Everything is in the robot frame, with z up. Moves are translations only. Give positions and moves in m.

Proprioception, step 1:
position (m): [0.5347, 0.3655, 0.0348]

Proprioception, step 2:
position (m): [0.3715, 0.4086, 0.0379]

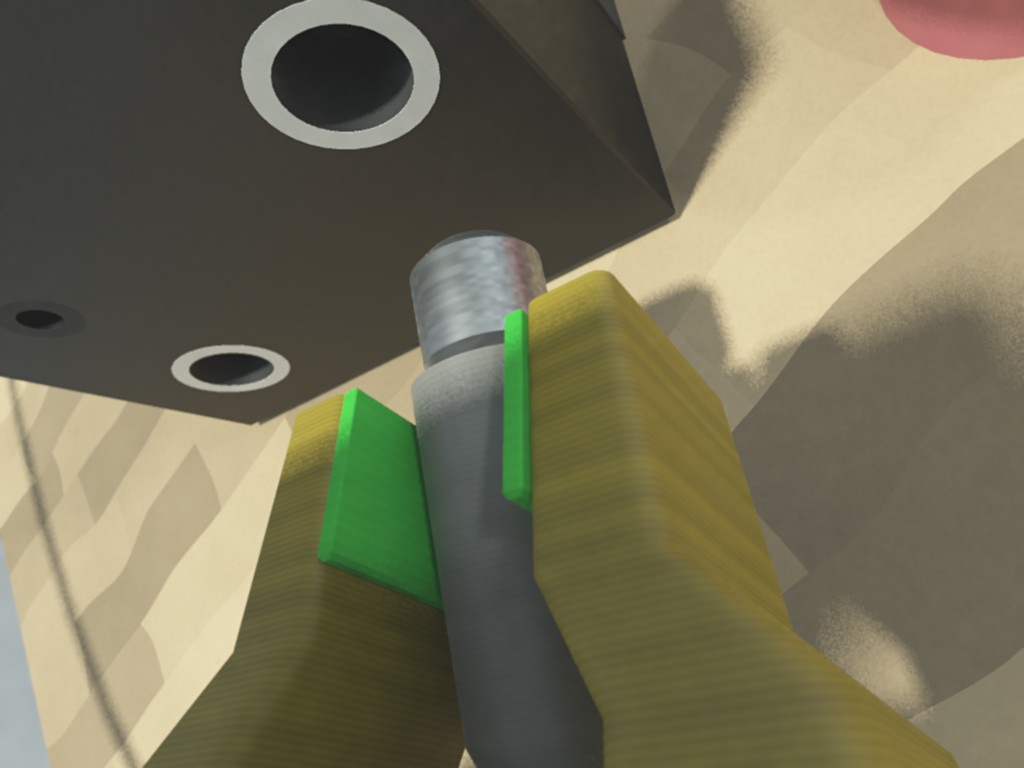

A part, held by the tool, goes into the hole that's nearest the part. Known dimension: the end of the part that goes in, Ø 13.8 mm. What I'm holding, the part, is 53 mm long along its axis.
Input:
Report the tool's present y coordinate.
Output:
0.4086
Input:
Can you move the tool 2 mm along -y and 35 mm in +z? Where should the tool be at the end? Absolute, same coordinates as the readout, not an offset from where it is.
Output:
[0.3715, 0.4066, 0.0729]
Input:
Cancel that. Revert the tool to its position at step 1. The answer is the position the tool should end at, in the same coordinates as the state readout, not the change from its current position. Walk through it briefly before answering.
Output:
Now at [0.3715, 0.4086, 0.0379]
Move by [0.1632, -0.0431, -0.0031]
x: 0.3715 + 0.1632 = 0.5347
y: 0.4086 - 0.0431 = 0.3655
z: 0.0379 - 0.0031 = 0.0348
Final answer: [0.5347, 0.3655, 0.0348]
